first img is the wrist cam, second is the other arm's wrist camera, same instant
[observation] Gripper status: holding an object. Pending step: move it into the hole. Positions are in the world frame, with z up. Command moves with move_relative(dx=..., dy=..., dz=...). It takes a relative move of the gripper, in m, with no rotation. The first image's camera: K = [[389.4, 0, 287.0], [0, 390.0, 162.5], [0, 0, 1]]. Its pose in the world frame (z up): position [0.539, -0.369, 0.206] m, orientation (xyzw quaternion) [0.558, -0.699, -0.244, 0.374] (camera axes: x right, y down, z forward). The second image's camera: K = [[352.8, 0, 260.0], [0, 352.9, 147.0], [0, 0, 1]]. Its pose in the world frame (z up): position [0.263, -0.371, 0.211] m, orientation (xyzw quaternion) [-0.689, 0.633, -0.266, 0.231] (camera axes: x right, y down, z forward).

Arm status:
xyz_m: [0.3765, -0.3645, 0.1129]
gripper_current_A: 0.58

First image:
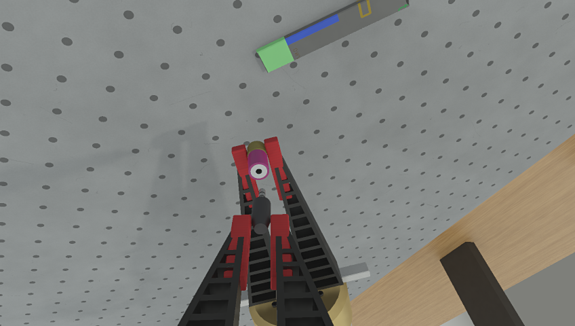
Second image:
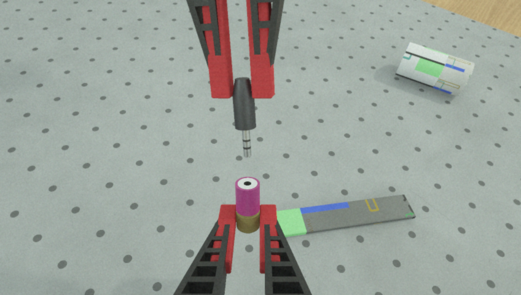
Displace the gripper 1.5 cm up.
move_relative(dx=0.0000, dy=0.0000, dz=0.0150)
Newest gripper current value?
0.58 A
